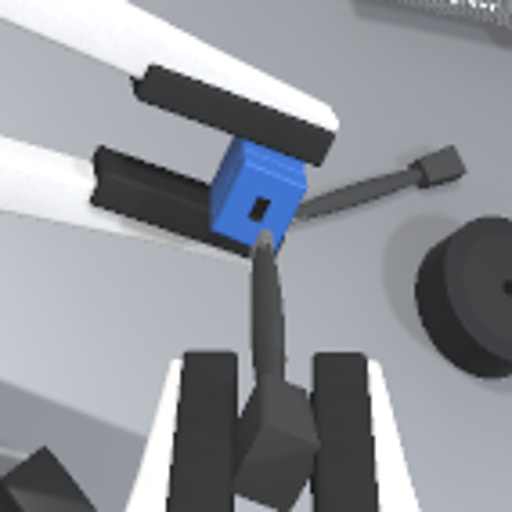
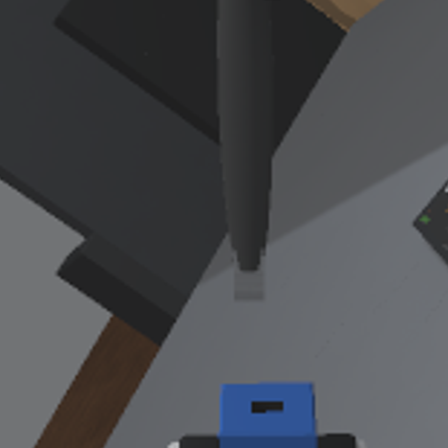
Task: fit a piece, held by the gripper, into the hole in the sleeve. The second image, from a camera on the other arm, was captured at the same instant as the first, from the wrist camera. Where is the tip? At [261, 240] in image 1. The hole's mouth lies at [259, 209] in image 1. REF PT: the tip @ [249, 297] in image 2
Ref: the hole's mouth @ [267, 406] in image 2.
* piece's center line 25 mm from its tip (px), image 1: [266, 314]
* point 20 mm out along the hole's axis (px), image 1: [262, 259]
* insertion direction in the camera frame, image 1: [-0.02, -0.47, 0.88]
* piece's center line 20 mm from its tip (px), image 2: [246, 152]
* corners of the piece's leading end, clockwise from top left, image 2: [234, 293], [264, 293], [264, 301], [234, 301]
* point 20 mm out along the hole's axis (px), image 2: [266, 281]
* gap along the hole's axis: 18.4 mm
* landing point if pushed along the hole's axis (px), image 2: [252, 411]
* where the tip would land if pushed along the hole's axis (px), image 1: [258, 196]

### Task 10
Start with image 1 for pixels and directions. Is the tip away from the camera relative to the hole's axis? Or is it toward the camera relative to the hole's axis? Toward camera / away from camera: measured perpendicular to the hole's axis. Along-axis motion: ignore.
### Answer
toward

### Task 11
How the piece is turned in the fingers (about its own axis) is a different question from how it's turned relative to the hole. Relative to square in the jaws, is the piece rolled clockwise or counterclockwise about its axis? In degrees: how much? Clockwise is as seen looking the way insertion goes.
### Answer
Hard to tell from this view: somewhere between 50 degrees clockwise and 16 degrees clockwise. I'd look again from closer, or from another side.

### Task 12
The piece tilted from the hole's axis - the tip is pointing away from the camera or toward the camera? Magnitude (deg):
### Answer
0 degrees

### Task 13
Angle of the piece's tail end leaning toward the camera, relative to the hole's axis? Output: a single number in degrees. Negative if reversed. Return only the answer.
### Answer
0

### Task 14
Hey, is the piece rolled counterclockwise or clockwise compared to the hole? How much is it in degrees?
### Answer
Unclear from this view: somewhere between 6 degrees clockwise and 28 degrees counterclockwise. A closer look or another angle would help.
